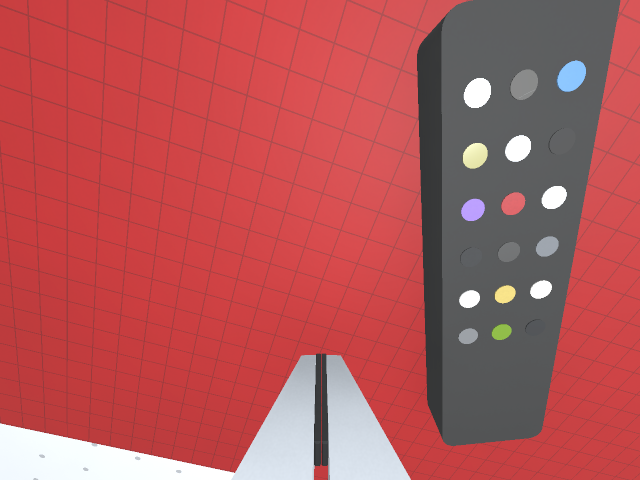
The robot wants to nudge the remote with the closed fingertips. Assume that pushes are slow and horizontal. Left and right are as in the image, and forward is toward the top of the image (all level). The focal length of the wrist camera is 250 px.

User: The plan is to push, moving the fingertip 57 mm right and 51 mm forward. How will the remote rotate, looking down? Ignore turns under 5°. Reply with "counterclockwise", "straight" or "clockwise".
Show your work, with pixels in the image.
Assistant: The push goes from (321, 362) to (482, 249).
In the image, it goes mostly right.
The center of mass is at (489, 272). Projected to the push's height, it's at (494, 276).
The push's line passes above the center of mass.
Pushing right, above the center of mass, turns it clockwise.
Answer: clockwise
